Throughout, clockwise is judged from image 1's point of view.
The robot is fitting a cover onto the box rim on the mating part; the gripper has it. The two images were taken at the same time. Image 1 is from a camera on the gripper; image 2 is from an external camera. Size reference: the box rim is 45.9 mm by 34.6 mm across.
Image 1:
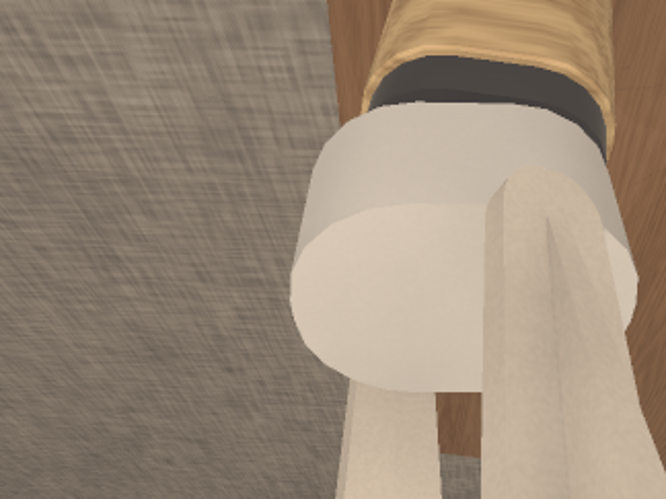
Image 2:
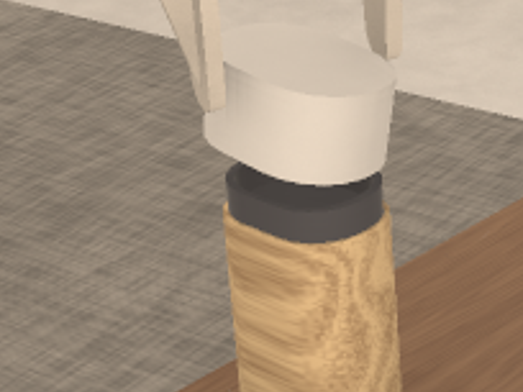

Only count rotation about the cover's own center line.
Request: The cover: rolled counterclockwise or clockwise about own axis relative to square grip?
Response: Counterclockwise
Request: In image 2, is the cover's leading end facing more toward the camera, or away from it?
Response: Away
